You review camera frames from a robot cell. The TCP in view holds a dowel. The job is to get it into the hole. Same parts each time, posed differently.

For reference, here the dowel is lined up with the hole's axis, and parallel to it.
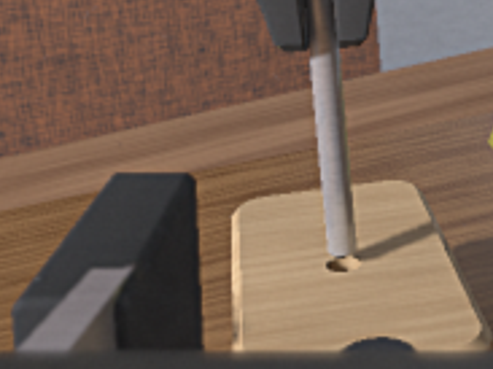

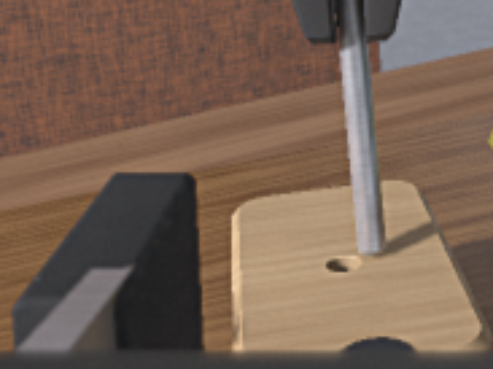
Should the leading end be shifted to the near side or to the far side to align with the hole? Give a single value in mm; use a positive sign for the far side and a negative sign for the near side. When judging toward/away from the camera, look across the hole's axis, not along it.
-2.4

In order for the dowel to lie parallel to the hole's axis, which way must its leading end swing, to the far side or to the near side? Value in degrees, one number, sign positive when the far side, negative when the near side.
11
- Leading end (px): (372, 253)

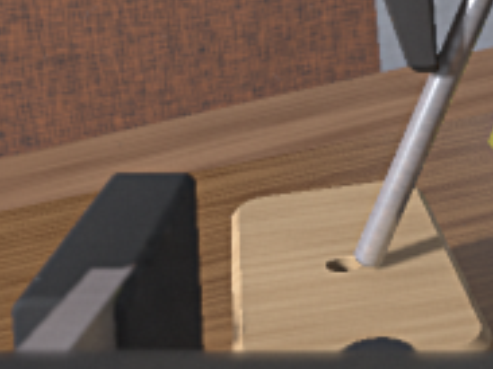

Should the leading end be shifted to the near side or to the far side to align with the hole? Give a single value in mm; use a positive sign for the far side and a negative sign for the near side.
2.9

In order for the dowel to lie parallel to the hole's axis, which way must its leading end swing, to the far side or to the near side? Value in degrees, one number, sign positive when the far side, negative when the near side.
0
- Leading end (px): (365, 262)

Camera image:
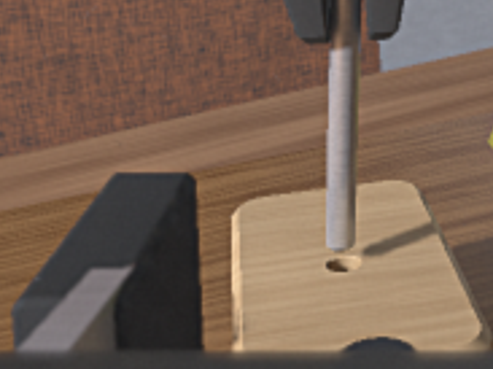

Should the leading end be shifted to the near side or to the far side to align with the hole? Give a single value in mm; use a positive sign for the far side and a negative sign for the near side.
-0.1

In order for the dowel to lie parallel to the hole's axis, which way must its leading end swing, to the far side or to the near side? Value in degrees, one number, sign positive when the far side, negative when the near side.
-1
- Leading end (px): (340, 247)

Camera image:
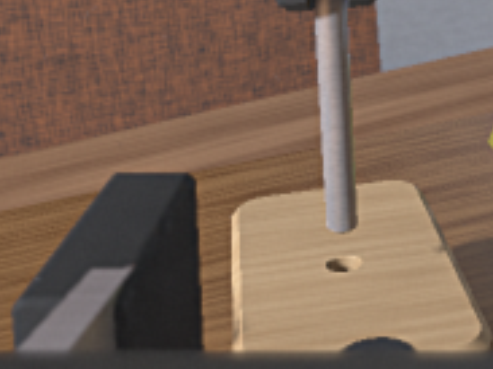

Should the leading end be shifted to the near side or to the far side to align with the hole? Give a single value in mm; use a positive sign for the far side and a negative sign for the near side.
11.9

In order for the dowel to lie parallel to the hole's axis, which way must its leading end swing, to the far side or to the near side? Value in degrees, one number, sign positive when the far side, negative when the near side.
-1
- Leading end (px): (342, 229)

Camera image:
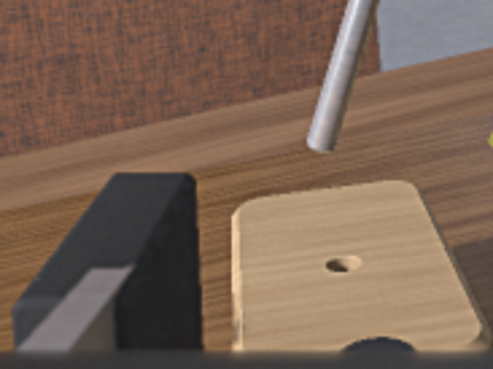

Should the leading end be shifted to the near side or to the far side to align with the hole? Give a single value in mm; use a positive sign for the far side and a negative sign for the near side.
-3.0

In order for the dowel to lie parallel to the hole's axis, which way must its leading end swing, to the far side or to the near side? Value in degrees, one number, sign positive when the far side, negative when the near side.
1
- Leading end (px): (319, 149)

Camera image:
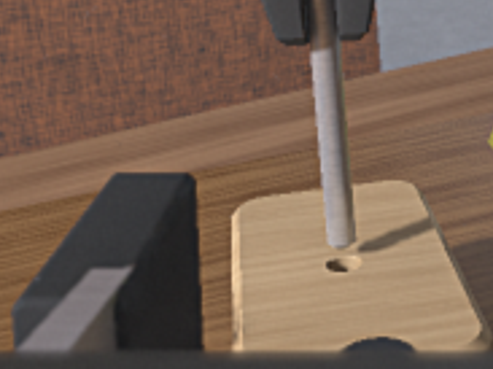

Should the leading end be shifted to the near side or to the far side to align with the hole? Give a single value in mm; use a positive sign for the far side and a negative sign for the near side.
-2.8

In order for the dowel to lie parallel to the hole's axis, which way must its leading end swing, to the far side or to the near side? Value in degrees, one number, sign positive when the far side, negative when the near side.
-2
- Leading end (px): (342, 244)

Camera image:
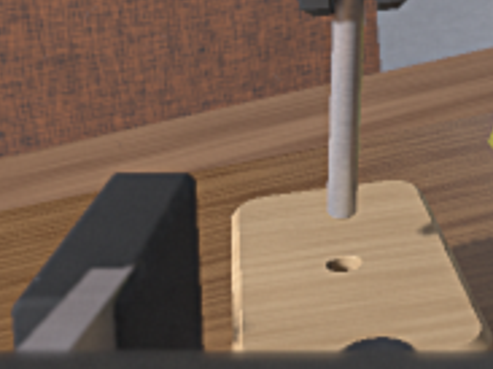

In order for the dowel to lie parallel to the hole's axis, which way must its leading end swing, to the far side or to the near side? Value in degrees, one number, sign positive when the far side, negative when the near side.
-7
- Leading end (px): (341, 214)
